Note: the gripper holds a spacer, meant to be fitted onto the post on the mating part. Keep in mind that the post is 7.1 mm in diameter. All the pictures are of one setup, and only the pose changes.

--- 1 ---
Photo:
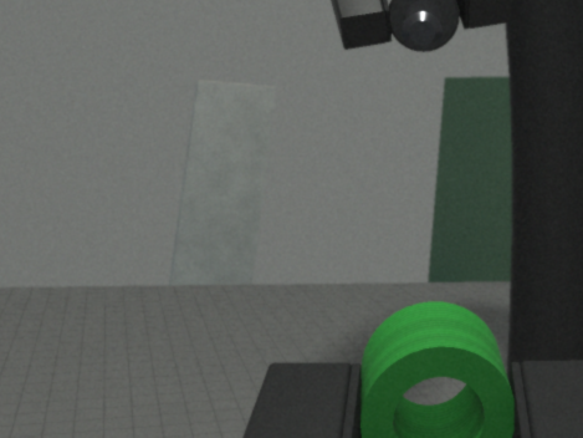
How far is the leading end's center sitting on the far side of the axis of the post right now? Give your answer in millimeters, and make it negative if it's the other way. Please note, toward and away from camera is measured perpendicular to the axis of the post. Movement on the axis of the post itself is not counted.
30.7
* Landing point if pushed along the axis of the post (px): x=431, y=206

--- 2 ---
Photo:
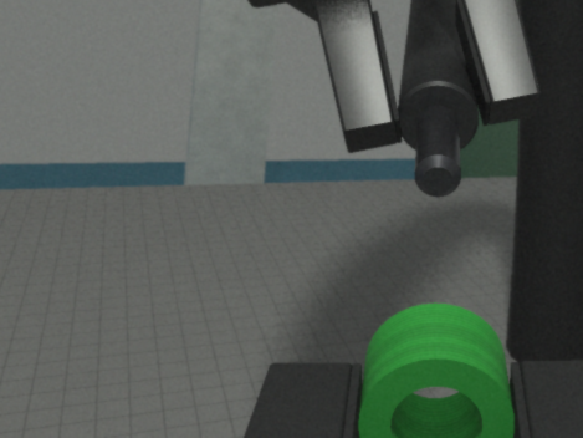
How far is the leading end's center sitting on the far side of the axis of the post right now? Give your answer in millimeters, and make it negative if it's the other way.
6.5
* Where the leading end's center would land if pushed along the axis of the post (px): x=435, y=219

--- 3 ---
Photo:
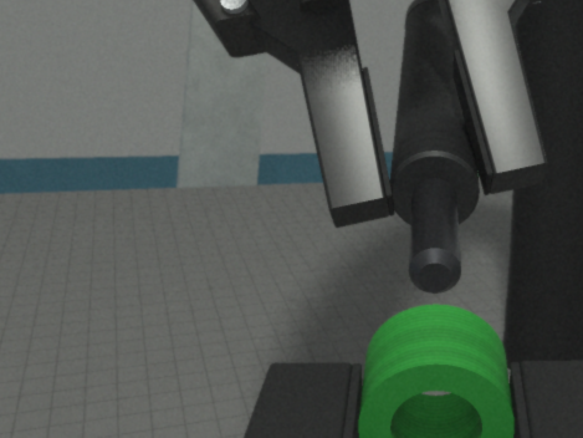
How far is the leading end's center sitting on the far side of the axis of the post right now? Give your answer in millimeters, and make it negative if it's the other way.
0.0
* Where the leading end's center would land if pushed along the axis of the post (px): x=435, y=277

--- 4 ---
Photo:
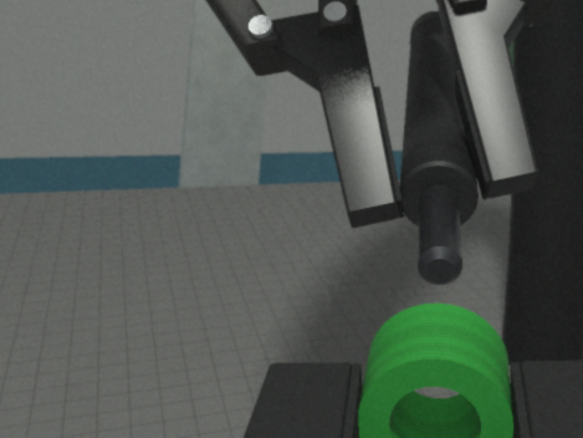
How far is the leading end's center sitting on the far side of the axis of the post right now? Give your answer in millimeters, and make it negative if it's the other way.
-9.6
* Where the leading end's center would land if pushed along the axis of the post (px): x=436, y=216

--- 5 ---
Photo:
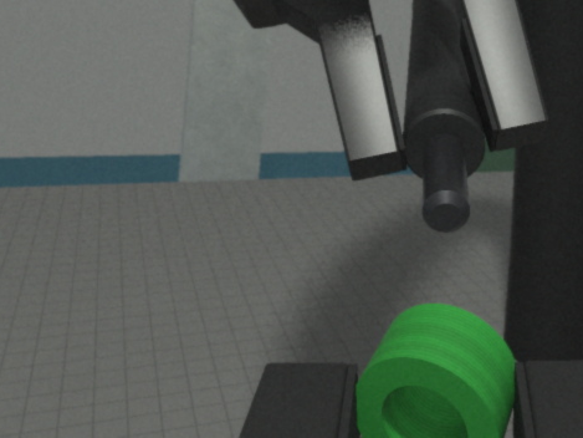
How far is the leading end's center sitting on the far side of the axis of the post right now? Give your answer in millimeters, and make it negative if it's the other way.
2.2
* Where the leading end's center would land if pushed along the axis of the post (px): x=445, y=229

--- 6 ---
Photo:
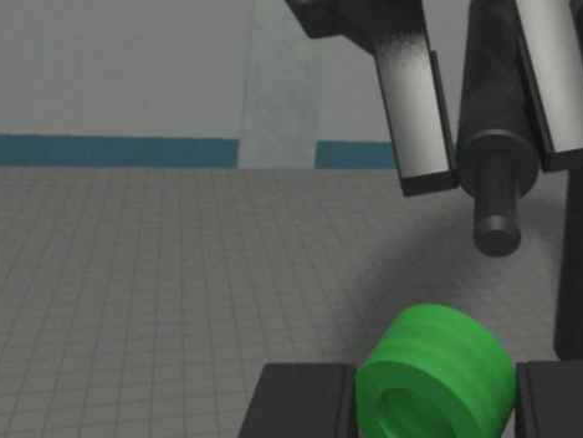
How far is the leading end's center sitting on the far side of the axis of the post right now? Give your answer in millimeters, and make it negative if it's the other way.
-1.4
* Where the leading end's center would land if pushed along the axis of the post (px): x=461, y=232

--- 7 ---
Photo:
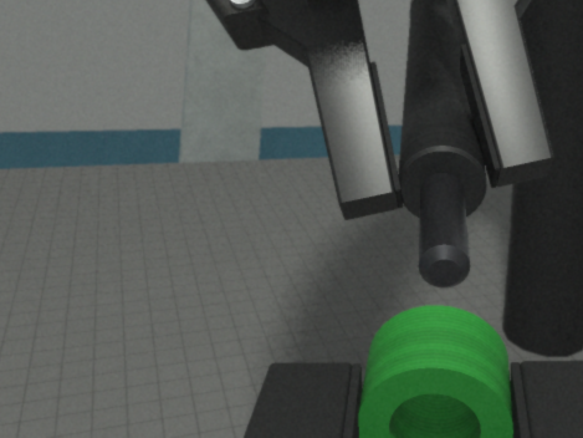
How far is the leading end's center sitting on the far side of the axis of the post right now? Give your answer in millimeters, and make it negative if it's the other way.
-1.4
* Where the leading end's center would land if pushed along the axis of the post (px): x=437, y=264

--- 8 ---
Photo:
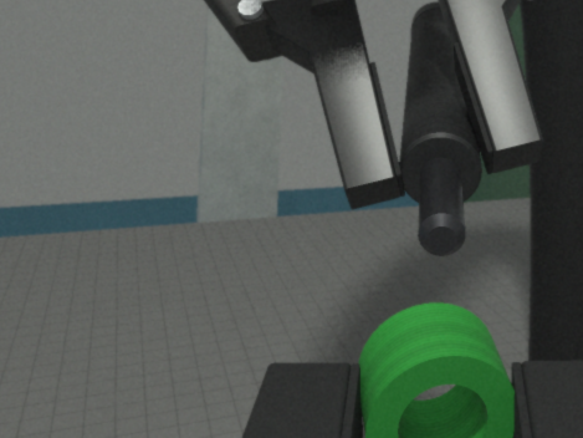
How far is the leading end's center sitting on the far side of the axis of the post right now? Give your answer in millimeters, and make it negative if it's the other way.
-0.1
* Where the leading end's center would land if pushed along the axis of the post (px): x=428, y=239
